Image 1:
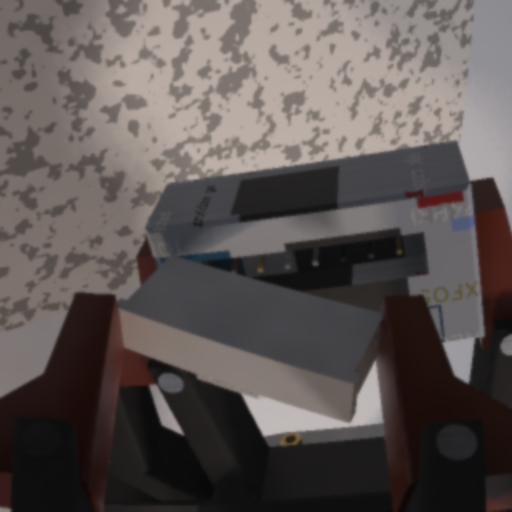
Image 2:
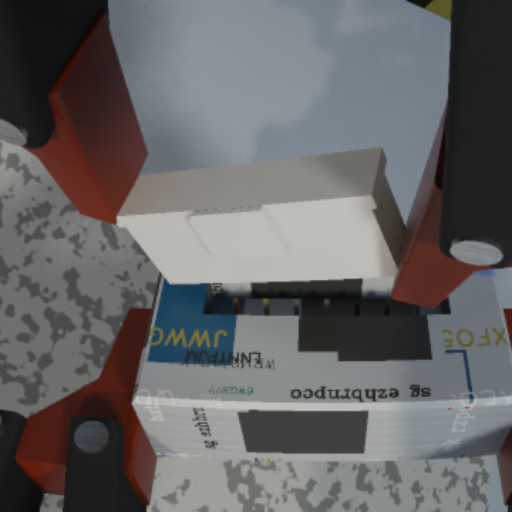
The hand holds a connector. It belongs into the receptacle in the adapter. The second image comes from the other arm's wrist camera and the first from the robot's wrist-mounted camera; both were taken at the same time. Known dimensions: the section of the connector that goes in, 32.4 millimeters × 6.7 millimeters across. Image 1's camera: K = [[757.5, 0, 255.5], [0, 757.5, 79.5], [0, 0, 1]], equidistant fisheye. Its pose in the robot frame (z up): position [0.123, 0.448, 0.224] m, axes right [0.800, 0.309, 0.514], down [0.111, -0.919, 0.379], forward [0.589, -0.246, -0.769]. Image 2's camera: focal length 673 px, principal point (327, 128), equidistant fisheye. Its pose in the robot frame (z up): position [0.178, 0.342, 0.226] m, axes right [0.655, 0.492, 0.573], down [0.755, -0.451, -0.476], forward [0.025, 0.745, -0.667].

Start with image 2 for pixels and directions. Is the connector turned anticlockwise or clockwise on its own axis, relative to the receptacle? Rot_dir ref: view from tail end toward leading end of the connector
Clockwise
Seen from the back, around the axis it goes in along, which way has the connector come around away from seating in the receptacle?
Clockwise
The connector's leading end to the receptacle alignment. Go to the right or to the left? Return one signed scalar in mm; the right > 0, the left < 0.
+6
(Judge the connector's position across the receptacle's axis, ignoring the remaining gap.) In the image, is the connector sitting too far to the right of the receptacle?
No
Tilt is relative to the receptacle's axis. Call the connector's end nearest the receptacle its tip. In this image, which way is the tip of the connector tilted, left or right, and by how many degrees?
Right, 19 degrees
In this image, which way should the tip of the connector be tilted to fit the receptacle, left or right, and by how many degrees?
Left, 19 degrees
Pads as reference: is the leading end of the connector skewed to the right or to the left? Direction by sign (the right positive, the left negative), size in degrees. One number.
+26
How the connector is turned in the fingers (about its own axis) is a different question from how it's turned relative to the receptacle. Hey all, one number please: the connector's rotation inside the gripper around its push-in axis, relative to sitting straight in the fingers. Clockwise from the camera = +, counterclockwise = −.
-2°
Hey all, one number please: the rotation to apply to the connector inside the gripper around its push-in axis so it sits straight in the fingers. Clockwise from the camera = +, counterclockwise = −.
2°
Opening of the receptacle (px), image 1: (314, 269)
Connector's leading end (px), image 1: (273, 301)
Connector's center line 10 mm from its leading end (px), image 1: (241, 345)
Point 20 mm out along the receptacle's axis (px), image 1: (306, 354)
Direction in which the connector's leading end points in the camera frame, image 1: [0.43, -0.36, 0.83]
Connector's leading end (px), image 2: (282, 262)
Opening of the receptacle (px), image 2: (326, 294)
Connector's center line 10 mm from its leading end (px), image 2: (251, 209)
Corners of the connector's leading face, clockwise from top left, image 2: (186, 247), (408, 233), (401, 277), (170, 285)
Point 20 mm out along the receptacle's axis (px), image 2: (326, 185)
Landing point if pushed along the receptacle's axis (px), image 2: (285, 295)
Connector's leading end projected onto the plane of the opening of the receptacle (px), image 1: (277, 274)
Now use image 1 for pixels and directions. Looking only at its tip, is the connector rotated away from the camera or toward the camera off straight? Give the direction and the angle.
Toward the camera, 6°
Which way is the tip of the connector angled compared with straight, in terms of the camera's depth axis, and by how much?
Toward the camera, 6°
